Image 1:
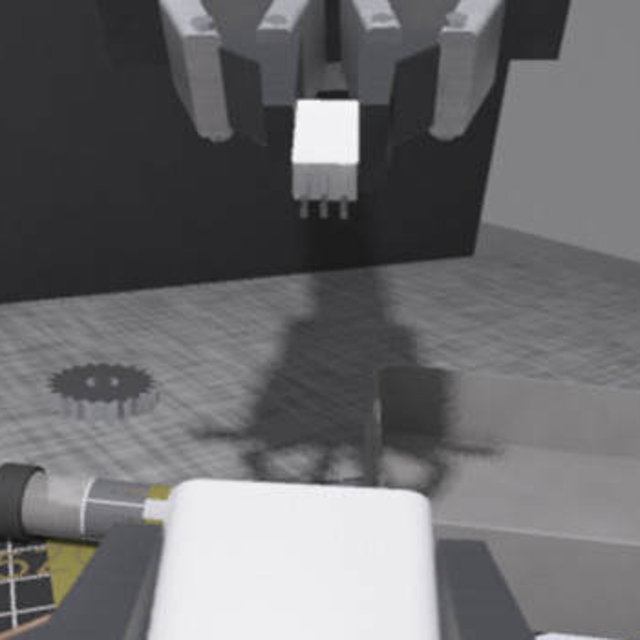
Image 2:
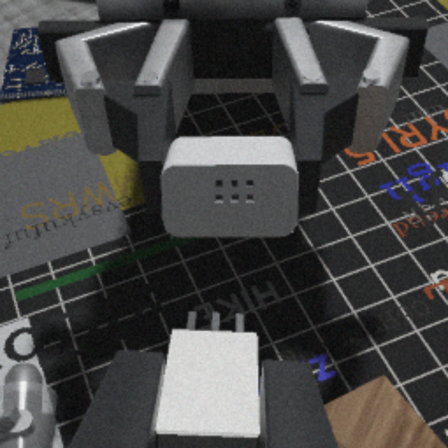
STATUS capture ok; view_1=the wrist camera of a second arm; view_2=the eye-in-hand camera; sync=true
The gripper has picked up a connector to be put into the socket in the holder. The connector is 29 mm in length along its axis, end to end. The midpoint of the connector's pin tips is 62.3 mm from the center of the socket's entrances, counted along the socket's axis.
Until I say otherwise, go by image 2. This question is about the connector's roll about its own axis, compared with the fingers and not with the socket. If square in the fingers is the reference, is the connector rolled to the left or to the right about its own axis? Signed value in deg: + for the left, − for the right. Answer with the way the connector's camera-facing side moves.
2
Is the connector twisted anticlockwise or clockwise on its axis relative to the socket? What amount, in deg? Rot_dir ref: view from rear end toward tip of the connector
Clockwise, 3 deg
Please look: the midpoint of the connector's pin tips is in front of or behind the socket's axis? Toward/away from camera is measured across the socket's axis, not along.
In front
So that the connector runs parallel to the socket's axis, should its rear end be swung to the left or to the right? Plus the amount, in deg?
0 deg
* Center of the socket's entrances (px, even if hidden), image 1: (293, 513)
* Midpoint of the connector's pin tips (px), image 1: (323, 206)
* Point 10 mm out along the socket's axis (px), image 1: (297, 449)
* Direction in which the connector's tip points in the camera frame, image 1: [-0.02, 0.78, -0.62]
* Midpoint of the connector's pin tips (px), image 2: (215, 325)
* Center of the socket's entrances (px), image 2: (234, 190)
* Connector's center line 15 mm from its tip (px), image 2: (211, 386)
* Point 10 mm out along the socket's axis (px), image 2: (233, 207)
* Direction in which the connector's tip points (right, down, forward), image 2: [0.01, -0.44, 0.90]
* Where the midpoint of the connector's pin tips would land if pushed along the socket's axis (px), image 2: (225, 183)
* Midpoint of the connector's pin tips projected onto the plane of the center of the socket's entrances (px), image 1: (309, 505)
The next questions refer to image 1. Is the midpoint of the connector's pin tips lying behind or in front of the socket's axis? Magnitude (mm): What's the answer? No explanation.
In front, 1.9 mm
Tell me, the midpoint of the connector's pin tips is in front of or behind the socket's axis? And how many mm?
In front, 1.9 mm
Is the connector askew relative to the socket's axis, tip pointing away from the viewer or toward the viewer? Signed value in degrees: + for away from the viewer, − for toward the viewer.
0
